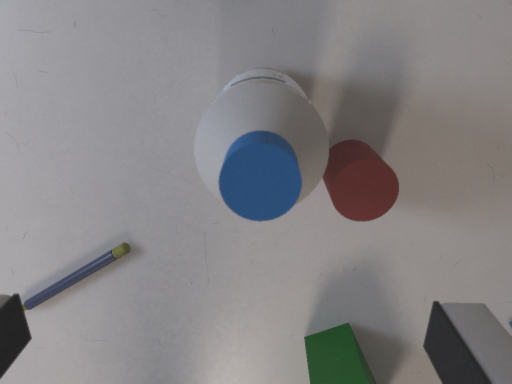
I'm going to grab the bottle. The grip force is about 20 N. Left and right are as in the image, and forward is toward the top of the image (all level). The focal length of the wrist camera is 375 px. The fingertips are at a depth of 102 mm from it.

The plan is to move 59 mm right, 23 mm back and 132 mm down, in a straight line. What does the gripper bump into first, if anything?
Nothing
